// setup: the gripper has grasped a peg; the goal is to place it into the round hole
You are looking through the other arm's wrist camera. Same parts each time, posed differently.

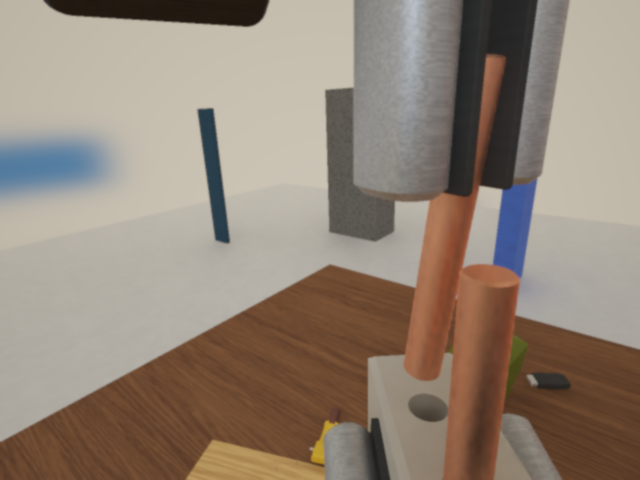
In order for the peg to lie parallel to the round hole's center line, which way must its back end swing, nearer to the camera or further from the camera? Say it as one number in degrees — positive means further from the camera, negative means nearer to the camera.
5
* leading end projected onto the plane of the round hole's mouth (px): (419, 409)
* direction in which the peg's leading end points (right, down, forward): [-0.03, 0.92, 0.39]
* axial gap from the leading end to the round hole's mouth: 8.8 mm

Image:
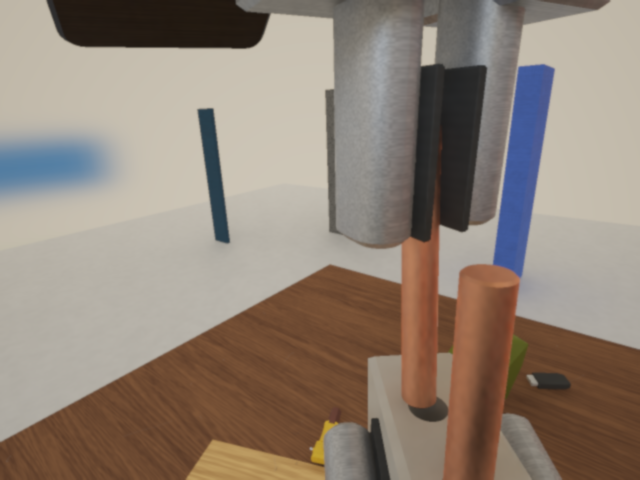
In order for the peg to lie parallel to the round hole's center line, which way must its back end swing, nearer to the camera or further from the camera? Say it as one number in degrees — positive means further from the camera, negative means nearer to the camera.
-4
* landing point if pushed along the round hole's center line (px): (418, 400)
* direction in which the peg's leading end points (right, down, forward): [0.05, 0.98, 0.21]
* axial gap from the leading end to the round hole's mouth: 0.4 mm

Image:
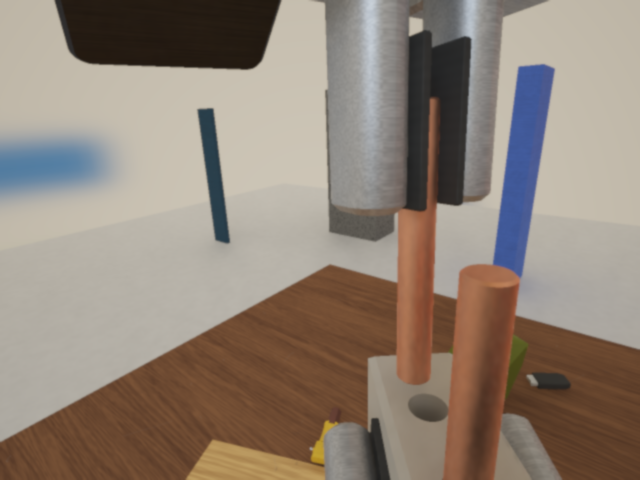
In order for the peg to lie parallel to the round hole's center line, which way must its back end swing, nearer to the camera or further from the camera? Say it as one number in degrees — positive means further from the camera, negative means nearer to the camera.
-3
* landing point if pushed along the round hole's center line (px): (412, 394)
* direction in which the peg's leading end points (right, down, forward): [0.04, 0.97, 0.24]
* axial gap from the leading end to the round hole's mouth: 4.3 mm

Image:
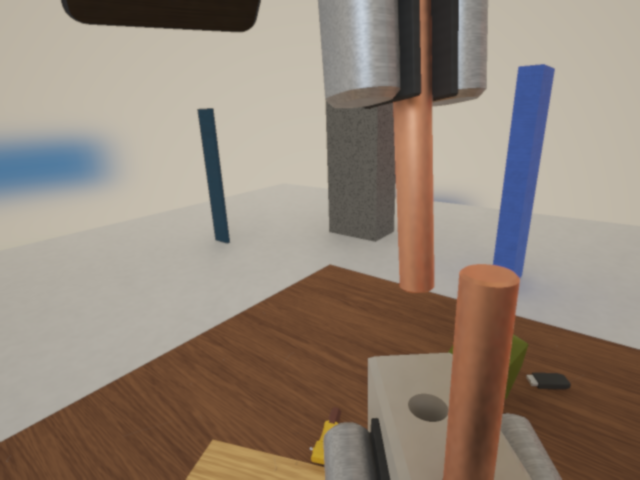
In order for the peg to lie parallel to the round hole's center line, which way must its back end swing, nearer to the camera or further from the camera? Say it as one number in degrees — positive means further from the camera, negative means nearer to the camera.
-3
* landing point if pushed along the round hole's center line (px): (412, 381)
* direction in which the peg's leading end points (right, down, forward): [0.08, 0.97, 0.22]
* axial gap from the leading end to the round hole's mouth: 21.4 mm

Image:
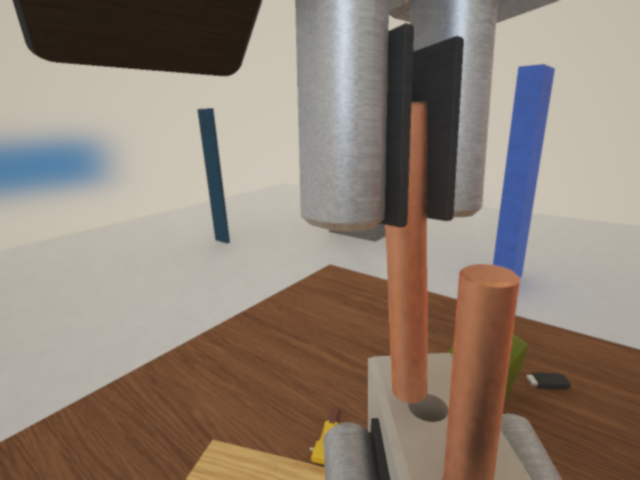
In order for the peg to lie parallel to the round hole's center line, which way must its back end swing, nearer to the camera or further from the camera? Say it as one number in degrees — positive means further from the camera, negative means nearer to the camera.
3
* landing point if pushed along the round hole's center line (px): (409, 406)
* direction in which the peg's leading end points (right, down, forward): [0.10, 0.94, 0.32]
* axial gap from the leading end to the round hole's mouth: 3.4 mm

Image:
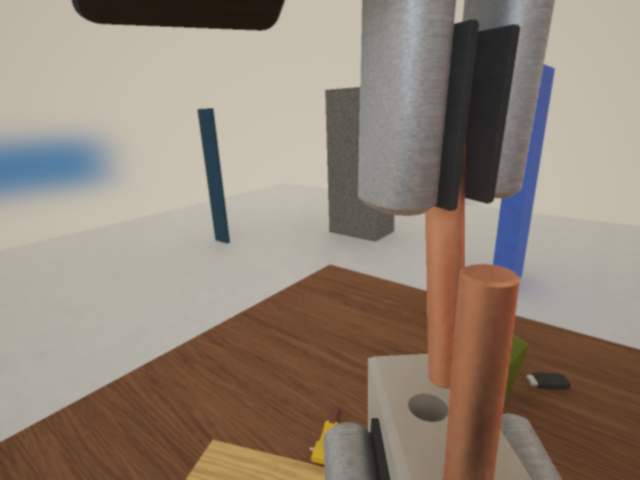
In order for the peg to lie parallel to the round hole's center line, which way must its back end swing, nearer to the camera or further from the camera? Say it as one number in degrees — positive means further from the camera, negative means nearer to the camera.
-5
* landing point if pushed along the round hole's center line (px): (444, 404)
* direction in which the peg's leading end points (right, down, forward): [0.07, 0.98, 0.19]
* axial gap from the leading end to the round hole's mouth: 5.5 mm

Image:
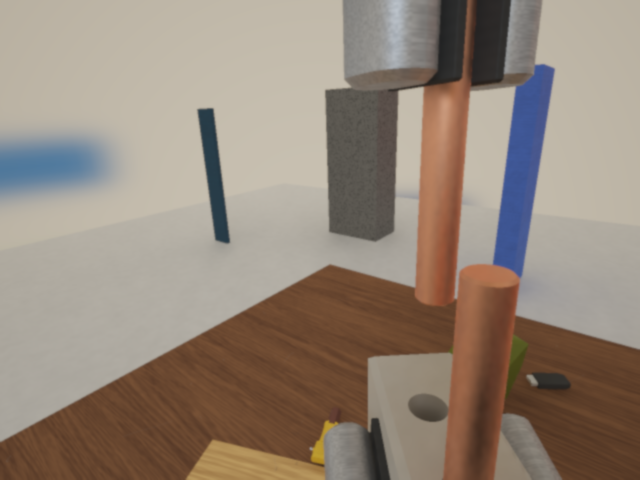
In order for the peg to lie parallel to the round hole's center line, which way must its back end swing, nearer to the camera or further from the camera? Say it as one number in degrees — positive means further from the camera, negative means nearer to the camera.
0
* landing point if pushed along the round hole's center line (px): (428, 407)
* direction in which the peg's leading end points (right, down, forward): [0.04, 0.96, 0.29]
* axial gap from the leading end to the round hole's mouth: 22.6 mm

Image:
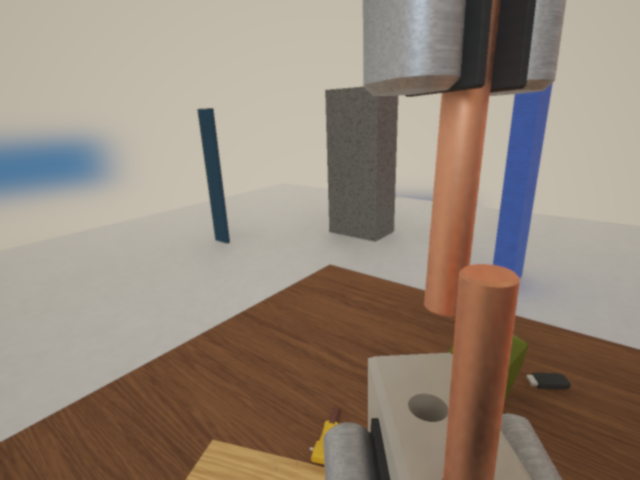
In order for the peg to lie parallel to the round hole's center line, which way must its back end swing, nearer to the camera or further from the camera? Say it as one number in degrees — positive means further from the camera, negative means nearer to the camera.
-2
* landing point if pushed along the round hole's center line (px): (436, 414)
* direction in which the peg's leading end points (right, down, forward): [0.00, 0.96, 0.27]
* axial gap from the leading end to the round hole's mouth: 21.7 mm
